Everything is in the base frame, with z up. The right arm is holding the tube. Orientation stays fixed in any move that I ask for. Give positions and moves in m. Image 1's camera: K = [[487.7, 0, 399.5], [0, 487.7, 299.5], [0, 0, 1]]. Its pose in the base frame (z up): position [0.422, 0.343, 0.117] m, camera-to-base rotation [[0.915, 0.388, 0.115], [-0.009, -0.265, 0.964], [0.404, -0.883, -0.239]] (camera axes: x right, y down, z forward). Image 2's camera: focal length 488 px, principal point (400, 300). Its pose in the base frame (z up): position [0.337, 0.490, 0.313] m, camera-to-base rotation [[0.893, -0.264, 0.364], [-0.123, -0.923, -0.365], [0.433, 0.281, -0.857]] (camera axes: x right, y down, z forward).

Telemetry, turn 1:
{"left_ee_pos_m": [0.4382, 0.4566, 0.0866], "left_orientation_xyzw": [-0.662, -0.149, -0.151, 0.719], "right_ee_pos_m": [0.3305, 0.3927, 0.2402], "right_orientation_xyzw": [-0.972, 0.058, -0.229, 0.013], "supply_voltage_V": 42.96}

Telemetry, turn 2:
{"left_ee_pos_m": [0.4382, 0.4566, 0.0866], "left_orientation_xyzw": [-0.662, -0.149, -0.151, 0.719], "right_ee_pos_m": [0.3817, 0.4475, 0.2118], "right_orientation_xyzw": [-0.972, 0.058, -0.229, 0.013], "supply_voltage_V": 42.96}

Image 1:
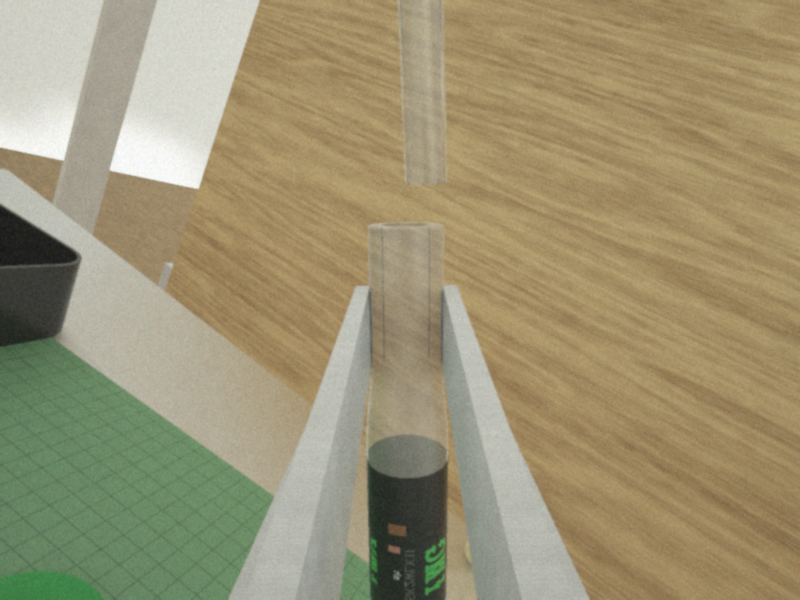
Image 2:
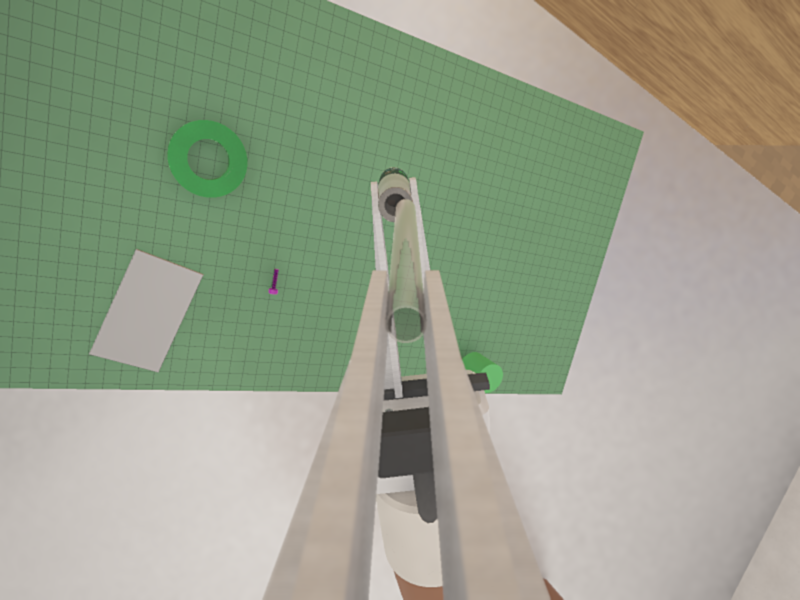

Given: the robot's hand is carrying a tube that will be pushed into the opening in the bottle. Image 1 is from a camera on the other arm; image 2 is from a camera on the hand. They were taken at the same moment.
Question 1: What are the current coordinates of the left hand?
[0.4382, 0.4566, 0.0866]

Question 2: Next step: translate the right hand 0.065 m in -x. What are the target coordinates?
[0.3167, 0.4475, 0.2118]

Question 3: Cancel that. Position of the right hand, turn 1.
[0.3305, 0.3927, 0.2402]

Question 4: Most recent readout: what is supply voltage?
42.96 V

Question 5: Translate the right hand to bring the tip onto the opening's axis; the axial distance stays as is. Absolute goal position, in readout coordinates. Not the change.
[0.3778, 0.4487, 0.2100]
